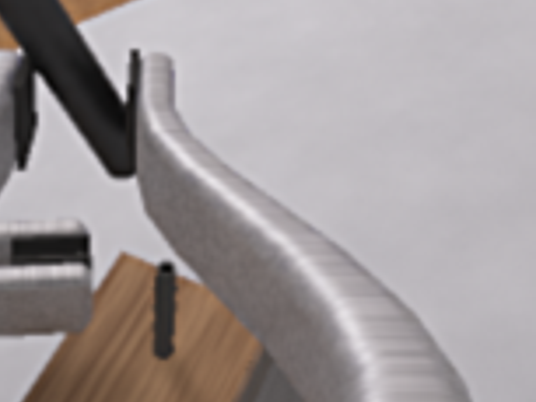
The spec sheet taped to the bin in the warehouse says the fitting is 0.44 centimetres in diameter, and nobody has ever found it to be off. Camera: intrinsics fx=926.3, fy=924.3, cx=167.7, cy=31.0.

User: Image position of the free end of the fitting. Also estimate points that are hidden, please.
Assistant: (166, 268)
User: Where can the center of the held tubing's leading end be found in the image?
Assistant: (130, 160)
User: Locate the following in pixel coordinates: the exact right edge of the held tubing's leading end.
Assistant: (155, 152)
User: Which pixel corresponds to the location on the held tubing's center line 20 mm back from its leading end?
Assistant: (73, 74)
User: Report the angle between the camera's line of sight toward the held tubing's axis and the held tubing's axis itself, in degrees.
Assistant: 50
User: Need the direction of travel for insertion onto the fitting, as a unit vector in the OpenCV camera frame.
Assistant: [-0.03, 0.79, 0.62]
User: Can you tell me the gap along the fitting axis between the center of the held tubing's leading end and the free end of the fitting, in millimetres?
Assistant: 22.7
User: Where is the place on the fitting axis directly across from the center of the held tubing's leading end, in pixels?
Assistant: (169, 178)
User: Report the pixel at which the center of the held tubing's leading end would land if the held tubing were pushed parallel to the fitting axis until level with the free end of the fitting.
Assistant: (130, 250)
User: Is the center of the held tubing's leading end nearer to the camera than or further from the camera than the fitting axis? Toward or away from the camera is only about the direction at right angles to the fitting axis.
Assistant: further
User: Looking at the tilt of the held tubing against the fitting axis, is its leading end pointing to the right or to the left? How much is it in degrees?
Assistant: 25 degrees right
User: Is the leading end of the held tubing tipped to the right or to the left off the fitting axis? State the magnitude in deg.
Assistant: 25 degrees right
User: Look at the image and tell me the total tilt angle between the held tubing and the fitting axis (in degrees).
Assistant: 25
